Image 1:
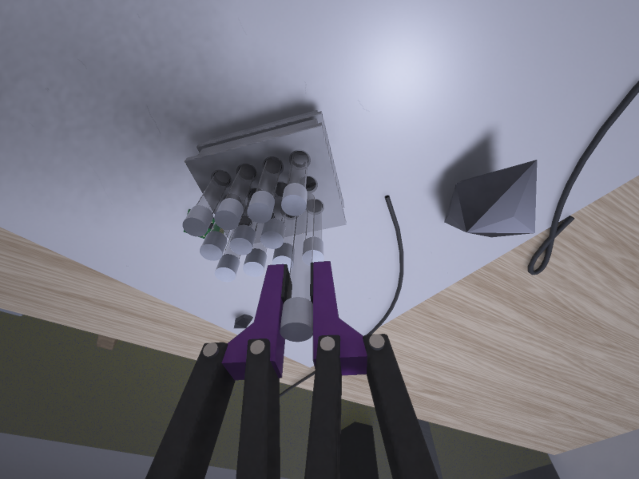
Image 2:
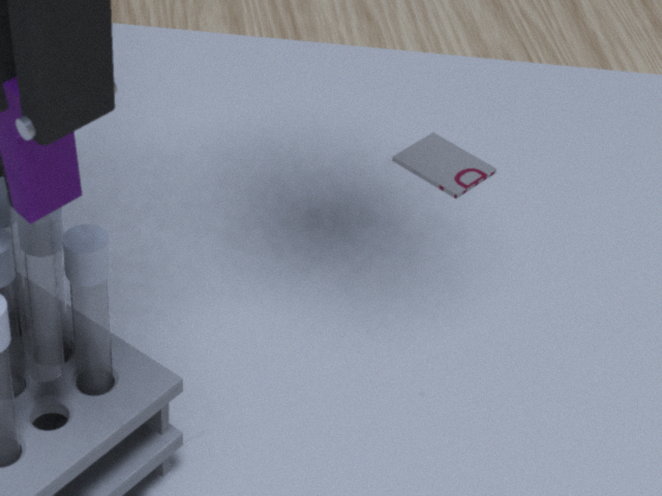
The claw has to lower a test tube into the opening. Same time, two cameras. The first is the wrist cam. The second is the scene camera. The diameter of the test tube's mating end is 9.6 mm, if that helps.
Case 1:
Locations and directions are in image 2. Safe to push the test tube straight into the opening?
Yes. It's lined up and straight, so push it straight in.
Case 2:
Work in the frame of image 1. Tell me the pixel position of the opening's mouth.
[307, 184]
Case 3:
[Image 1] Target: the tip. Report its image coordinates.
[306, 198]
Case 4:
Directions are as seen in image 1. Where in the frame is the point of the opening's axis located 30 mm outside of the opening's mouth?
[305, 211]
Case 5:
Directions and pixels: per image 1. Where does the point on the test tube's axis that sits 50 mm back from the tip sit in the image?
[302, 255]
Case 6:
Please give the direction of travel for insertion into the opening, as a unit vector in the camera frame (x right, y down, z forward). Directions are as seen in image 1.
[0.00, -0.62, 0.78]
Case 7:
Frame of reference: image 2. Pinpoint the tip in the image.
[45, 369]
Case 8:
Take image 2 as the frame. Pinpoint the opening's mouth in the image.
[49, 413]
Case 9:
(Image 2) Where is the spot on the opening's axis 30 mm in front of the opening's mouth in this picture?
[41, 330]
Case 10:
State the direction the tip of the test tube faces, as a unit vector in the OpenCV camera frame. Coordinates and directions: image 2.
[-0.06, 0.76, 0.64]
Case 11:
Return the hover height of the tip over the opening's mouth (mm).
16 mm
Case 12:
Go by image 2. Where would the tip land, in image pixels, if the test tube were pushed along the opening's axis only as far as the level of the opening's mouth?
[49, 412]
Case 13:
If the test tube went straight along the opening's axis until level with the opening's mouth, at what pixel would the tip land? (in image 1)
[307, 184]
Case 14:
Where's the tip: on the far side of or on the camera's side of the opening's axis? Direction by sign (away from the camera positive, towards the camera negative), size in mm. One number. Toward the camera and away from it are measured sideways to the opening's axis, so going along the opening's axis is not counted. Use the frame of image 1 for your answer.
0
